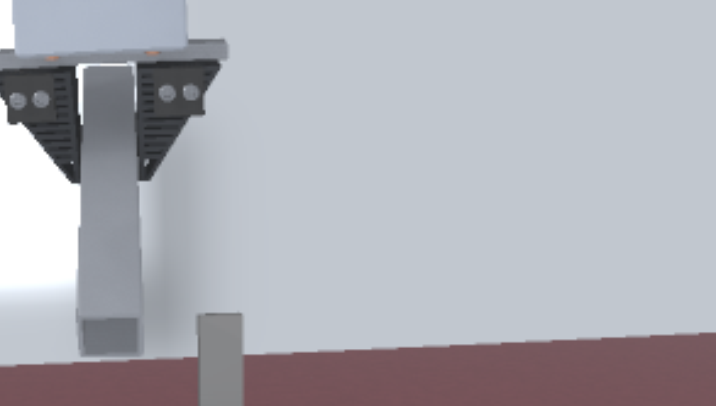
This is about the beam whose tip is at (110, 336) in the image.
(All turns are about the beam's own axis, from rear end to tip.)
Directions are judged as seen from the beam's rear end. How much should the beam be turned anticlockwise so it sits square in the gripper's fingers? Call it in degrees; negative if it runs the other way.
-1
